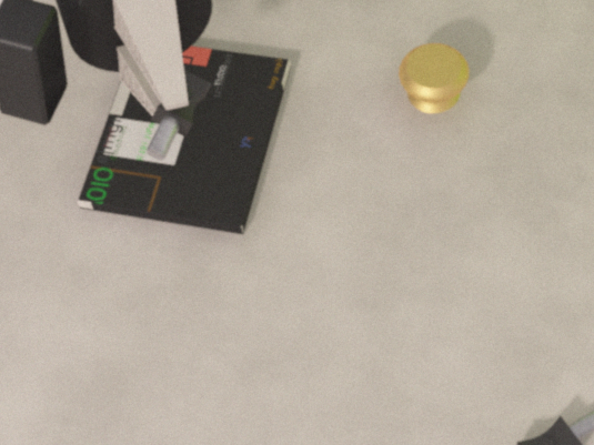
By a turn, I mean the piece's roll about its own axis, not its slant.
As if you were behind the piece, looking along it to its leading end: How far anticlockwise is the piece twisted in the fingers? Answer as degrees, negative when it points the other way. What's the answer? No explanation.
18
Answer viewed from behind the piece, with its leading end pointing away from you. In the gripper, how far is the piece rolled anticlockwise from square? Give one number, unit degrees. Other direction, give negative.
18
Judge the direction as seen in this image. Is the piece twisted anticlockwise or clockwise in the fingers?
clockwise
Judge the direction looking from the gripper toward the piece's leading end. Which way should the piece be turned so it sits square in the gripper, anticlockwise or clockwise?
clockwise
